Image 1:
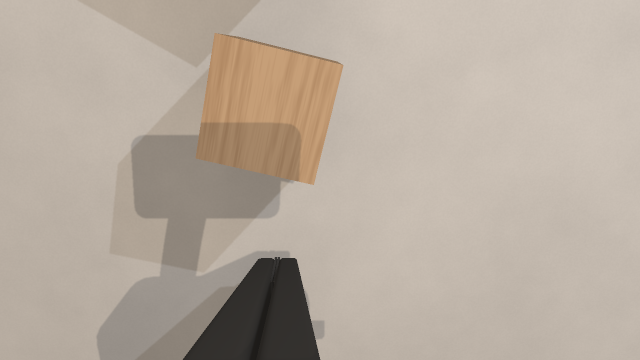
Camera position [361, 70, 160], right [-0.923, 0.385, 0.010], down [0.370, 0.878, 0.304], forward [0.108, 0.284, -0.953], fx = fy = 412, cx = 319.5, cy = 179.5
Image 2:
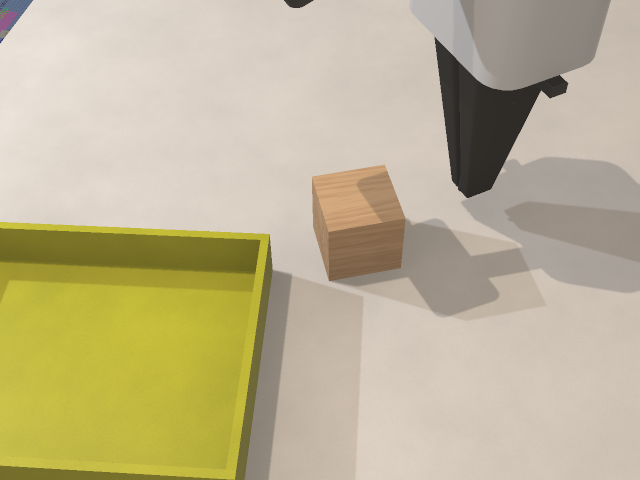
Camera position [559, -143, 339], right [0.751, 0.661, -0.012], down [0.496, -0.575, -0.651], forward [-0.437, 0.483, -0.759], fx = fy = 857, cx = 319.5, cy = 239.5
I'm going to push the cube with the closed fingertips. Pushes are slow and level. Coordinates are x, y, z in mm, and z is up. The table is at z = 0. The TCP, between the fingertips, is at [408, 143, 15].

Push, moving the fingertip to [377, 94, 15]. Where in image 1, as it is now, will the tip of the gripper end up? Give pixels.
[301, 133]

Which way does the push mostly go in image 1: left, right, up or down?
up

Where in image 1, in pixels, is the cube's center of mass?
[273, 105]

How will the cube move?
It slides, and turns counterclockwise by about 25° (seen from above).
